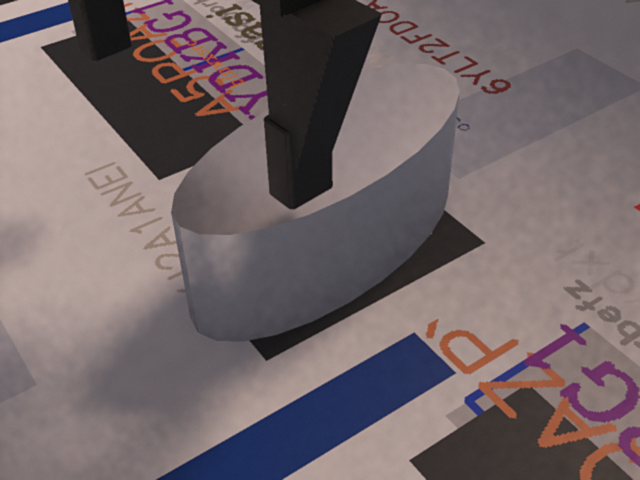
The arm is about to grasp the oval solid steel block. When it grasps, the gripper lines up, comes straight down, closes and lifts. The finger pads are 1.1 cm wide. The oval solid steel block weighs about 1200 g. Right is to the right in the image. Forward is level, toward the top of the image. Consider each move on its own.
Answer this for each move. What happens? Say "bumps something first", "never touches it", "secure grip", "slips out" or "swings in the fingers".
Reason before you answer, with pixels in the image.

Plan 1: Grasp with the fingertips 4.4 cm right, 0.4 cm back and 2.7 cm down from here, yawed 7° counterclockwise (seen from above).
Open fingertips: (251, 141) and (468, 260)
Their height above the table: 2.2 cm
Way in: clear.
The fingers overlap it by 1.9 cm from their tips.
Width at the pads: 4.5 cm
Once gripped, the pads press on it head-on.
Weight: about 1200 g
Center of mass: (327, 194), 0.2 cm horizontally from the middle of where it's gripped
The pads can hold that.
Answer: secure grip

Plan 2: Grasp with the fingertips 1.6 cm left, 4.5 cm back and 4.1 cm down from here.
Open fingertips: (59, 256) and (225, 431)
Their height above the table: 0.8 cm
Way in: clear.
Between the pads: nothing. They close 1.1 cm to the side of it.
Answer: never touches it

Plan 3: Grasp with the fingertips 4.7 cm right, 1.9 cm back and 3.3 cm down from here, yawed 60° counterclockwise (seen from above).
Open fingertips: (217, 264) and (500, 223)
Their height above the table: 1.6 cm
Way in: a finger hits the oval solid steel block at (208, 213).
Answer: bumps something first

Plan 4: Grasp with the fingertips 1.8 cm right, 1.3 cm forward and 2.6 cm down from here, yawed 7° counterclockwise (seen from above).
Open fingertips: (177, 107) and (370, 214)
Their height above the table: 2.4 cm
Way in: a finger hits the oval solid steel block at (388, 158).
Answer: bumps something first

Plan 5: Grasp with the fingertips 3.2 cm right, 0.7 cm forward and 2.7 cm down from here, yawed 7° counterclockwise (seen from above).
Open fingertips: (218, 119) and (422, 229)
Their height above the table: 2.3 cm
Way in: clear.
The fingers overlap it by 1.8 cm from their tips.
Width at the pads: 4.5 cm
Once gripped, the pads press on it head-on.
Weight: about 1200 g
Center of mass: (327, 194), 0.4 cm horizontally from the middle of where it's gripped
The pads can hold that.
Answer: secure grip

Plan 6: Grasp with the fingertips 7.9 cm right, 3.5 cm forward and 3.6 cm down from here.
Open fingertips: (367, 88) and (554, 196)
Their height above the table: 1.3 cm
Way in: clear.
The fingers overlap it by 2.7 cm from their tips.
They meet a corner or a slope.
That's too steep for friction to hold.
Answer: slips out
